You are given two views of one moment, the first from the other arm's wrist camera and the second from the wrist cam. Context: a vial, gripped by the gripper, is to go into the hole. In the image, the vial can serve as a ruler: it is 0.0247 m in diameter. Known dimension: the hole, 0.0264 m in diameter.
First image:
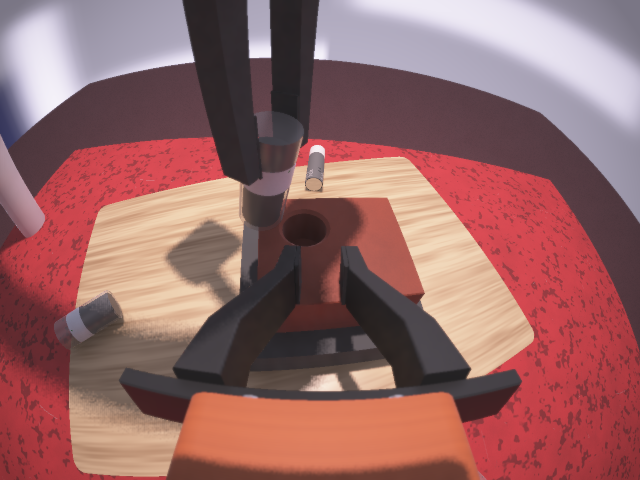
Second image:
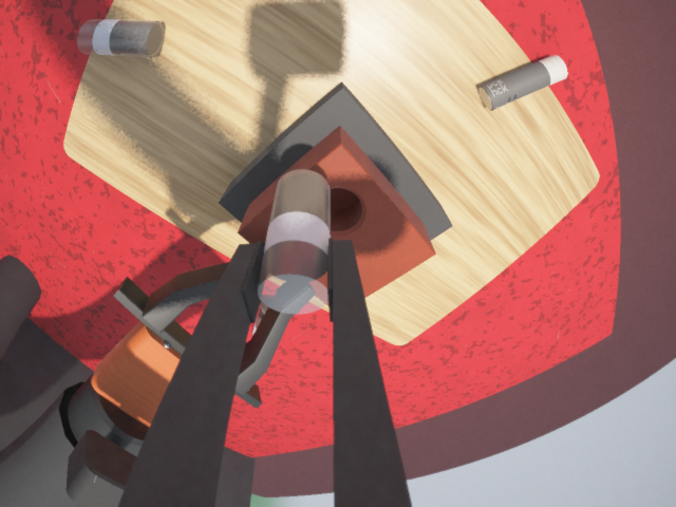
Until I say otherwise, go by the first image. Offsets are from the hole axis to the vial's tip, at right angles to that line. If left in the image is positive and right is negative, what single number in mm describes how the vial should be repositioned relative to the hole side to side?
-24.8 mm

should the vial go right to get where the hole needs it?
yes

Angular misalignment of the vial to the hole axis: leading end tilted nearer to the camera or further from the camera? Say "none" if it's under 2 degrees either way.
Further

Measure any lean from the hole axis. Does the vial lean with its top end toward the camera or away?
toward

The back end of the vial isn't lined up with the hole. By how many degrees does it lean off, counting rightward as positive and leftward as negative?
+9°

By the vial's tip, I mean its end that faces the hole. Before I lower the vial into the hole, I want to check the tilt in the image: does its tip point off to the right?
No
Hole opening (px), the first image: [304, 226]
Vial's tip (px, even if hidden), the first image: [260, 213]
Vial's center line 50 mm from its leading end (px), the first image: [271, 141]
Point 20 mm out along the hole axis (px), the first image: [305, 201]
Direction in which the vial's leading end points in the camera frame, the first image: [-0.25, 0.52, 0.82]
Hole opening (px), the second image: [337, 212]
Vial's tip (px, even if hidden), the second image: [303, 190]
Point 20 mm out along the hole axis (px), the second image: [337, 233]
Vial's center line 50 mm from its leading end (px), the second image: [294, 278]
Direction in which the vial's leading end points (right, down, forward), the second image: [-0.02, -0.75, 0.66]
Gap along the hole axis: 12.0 mm
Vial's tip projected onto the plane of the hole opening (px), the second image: [305, 179]
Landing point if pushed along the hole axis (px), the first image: [262, 228]

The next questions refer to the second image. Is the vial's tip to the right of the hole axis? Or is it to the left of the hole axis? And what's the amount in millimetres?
Left, 17.4 mm

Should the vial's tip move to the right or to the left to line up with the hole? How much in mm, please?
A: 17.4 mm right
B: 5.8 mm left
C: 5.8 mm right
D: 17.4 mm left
A
